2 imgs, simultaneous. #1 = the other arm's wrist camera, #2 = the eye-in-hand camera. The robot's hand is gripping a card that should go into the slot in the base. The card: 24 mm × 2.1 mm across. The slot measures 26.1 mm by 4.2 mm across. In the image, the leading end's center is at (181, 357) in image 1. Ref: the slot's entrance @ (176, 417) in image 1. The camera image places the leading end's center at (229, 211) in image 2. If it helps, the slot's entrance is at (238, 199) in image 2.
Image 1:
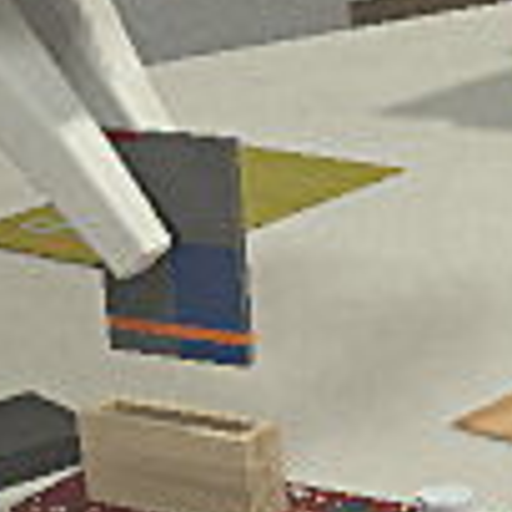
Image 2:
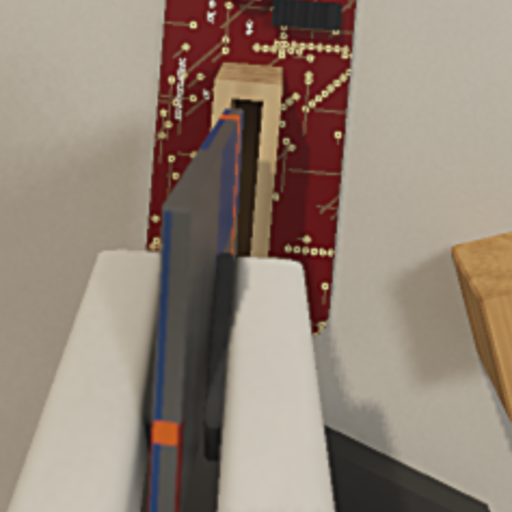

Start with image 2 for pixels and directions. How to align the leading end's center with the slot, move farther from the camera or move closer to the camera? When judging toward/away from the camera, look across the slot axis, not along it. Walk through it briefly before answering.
Image 2: leading end at (229, 211), slot at (238, 199)
Image 1: leading end at (181, 357), slot at (176, 417)
Let g be the gap along the axis, d the offset away from image 2's camera, and s the offset to the right in image 2
s ≈ -0.9 mm
In image 2 it looks 1.5 mm out along the axis: 0.34 g + 0.94 d + 0.01 s = 1.5
In image 1 it looks 8.4 mm out along the axis: 0.94 g + 0.25 d - 0.24 s = 8.4
Solving: g = 9.2 mm, d = -1.7 mm
Answer: Farther
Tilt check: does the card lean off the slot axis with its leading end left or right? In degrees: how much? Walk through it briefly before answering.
Leading end at (229, 211)
30 mm back along its center line: (174, 359)
If it were straight, that would be at (198, 361)
The difference has a component of 24.4 px left
At about 13.52 px/mm, that's 24.4 / 13.52 = 1.8 mm
Its rear end leans asin(1.8 / 30) = 3° that way, so its leading end points right
Answer: Right, 3 degrees
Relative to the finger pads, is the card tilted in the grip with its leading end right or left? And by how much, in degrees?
Right, 5 degrees
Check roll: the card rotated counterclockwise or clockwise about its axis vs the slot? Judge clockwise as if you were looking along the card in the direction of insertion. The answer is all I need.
Counterclockwise
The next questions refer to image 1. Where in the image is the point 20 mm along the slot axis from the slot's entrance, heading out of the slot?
(159, 284)
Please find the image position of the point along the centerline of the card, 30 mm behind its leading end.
(162, 146)
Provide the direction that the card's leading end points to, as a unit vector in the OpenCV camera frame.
[0.02, 0.92, 0.39]
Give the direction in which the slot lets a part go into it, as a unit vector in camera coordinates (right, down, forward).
[0.04, 0.90, 0.44]
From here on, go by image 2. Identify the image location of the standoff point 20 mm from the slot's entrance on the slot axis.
(226, 269)
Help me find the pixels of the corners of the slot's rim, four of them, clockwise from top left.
(230, 97), (263, 100), (246, 301), (214, 297)
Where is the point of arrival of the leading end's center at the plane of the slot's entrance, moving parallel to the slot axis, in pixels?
(234, 185)
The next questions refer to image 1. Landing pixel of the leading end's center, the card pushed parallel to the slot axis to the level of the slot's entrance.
(189, 417)
